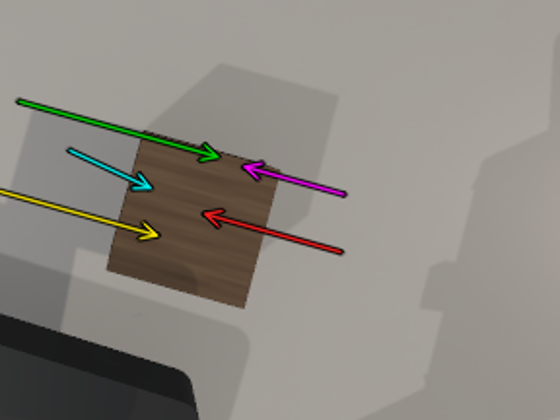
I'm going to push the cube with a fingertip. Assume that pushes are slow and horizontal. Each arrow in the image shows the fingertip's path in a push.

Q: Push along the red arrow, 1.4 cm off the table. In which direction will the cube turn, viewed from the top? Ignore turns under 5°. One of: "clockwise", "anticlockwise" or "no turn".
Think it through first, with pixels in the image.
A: The push goes from (341, 252) to (205, 214).
In the image, it goes mostly left.
The center of mass is at (188, 211).
The push's line passes through the center of mass.
Pushing left, through the center of mass, slides it with almost no turn.
Answer: no turn
